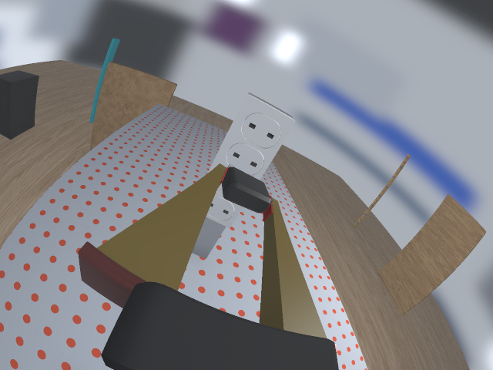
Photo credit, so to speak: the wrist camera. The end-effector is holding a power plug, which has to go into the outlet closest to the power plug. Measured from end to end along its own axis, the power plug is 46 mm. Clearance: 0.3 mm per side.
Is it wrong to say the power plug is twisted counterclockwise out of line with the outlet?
Yes
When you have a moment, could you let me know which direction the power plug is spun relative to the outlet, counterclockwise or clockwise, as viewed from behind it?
Clockwise
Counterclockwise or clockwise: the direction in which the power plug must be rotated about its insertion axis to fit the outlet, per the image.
counterclockwise
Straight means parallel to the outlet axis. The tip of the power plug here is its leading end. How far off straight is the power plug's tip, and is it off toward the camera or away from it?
5°, toward the camera
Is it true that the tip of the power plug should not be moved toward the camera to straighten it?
Yes
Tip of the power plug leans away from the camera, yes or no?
No
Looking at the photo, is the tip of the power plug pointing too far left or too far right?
It's pointing too far left.
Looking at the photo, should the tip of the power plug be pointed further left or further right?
It should be pointed further right.
